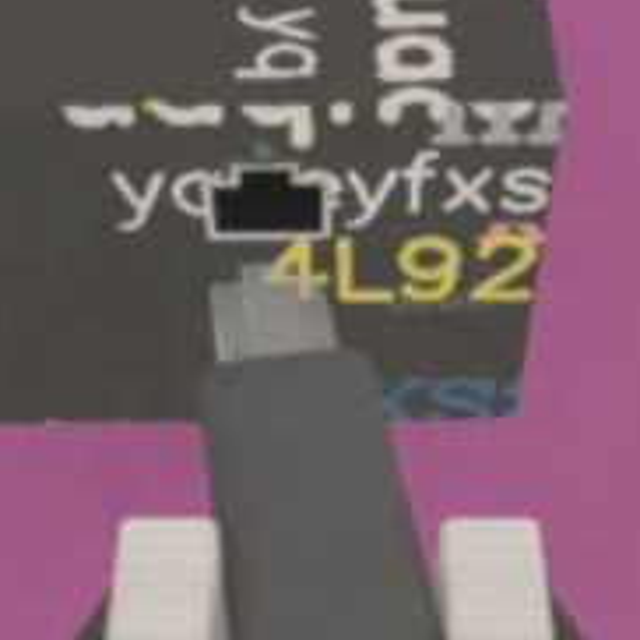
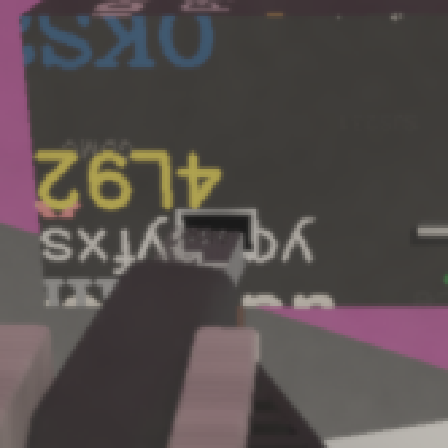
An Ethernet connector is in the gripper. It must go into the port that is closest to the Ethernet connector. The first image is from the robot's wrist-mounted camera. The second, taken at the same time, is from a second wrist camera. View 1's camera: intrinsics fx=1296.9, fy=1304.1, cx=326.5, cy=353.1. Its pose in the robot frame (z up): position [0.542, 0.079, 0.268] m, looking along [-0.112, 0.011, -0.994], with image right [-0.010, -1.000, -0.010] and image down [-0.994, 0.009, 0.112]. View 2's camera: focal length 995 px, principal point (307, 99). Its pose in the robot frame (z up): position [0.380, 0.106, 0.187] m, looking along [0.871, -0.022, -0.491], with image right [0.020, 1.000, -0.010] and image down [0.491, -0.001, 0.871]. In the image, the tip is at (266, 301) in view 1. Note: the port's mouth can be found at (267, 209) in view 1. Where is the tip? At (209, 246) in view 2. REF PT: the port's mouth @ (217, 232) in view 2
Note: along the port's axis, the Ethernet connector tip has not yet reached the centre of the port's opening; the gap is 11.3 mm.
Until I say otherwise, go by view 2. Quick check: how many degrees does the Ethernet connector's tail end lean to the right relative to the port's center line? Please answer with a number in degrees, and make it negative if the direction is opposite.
-7
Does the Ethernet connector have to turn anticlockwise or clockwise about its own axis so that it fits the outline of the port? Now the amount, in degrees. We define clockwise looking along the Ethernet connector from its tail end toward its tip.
1° anticlockwise
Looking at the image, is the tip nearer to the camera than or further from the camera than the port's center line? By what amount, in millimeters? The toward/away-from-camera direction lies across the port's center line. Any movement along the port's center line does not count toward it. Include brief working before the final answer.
View 2: tip at (209, 246), port at (217, 232)
View 1: tip at (266, 301), port at (267, 209)
Let g be the gap along the axis, d the offset away from view 2's camera, and s the offset to the right in view 2
s ≈ -0.8 mm
In view 2 it looks 2.5 mm out along the axis: 0.43 g + 0.9 d = 2.5
In view 1 it looks 9.8 mm out along the axis: 0.69 g - 0.71 d - 0.13 s = 9.8
Solving: g = 11.3 mm, d = -2.6 mm
Final answer: 2.6 mm nearer
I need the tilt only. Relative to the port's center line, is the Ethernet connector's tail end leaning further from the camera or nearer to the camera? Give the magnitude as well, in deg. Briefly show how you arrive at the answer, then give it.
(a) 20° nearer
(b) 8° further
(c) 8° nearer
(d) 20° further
Tip at (209, 246)
30 mm back along its center line: (148, 362)
If it were straight, that would be at (183, 343)
The difference has a component of 28.3 px further from the camera
At about 6.45 px/mm, that's 28.3 / 6.45 = 4.4 mm
Its tail end leans asin(4.4 / 30) = 8° that way, so its tip points nearer to the camera
Final answer: b
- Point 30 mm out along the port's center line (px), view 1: (258, 426)
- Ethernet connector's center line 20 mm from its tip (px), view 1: (293, 437)
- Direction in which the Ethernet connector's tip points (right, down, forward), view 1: [-0.16, -0.68, 0.72]
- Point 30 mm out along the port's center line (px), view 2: (195, 319)
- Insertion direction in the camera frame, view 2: [0.02, -0.30, 0.96]
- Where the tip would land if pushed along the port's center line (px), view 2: (216, 218)
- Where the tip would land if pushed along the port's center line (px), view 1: (269, 227)
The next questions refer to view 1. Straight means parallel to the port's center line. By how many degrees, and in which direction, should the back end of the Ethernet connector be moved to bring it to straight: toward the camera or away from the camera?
7°, away from the camera
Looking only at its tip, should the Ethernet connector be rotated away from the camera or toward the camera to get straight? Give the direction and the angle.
Toward the camera, 7°
